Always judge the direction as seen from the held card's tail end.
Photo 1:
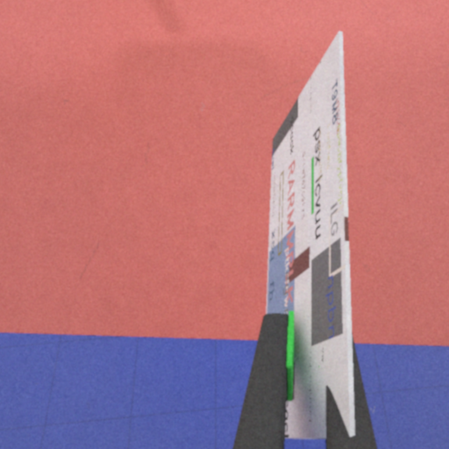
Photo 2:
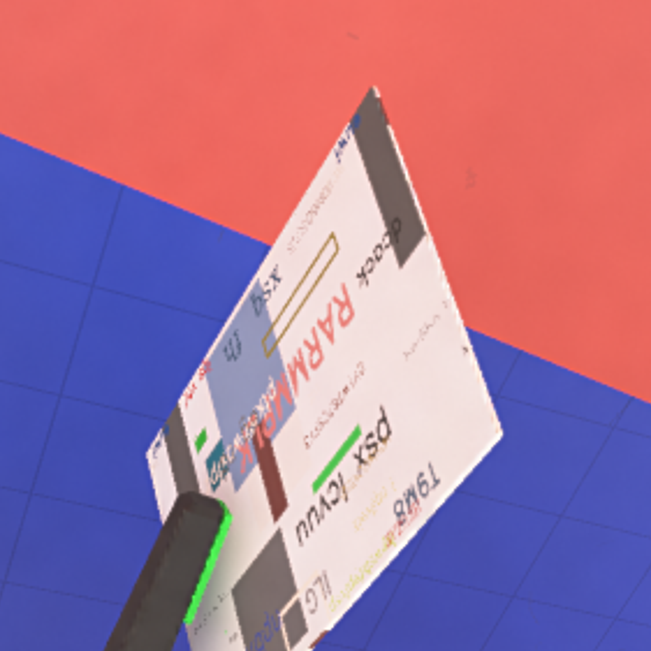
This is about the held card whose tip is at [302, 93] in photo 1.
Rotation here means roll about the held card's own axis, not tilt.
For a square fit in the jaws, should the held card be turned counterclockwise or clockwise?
counterclockwise
